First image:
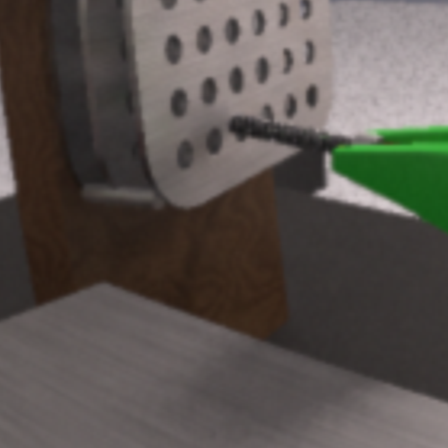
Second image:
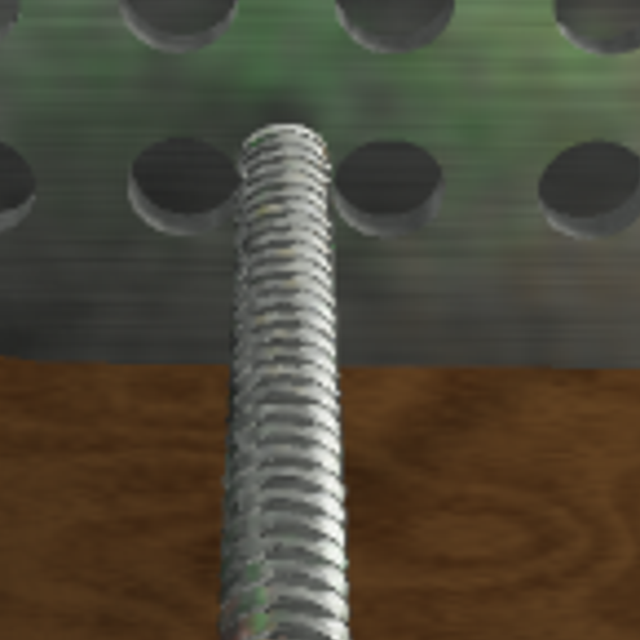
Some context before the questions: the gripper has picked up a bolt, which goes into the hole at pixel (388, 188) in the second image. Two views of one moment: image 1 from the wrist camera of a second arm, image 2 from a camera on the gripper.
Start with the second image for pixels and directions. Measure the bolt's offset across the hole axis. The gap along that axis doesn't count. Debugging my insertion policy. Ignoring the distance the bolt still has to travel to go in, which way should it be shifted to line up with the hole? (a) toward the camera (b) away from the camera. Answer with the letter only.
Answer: b
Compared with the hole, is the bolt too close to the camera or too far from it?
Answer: Too close
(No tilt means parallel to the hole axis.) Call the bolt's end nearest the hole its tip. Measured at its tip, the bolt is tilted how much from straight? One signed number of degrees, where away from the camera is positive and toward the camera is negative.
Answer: -8.6°
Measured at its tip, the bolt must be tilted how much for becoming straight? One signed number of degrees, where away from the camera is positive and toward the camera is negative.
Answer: +8.6°
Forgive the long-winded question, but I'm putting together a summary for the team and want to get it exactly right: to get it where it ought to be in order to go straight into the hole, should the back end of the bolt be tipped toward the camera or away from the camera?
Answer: Toward
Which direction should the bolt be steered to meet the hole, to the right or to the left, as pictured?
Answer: It should be steered to the right.
